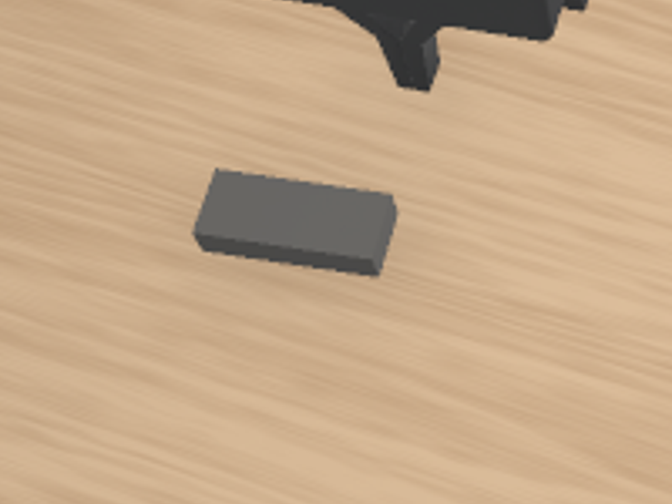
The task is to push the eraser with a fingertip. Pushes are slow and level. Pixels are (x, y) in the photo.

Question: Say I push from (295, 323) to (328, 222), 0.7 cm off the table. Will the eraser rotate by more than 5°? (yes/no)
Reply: yes
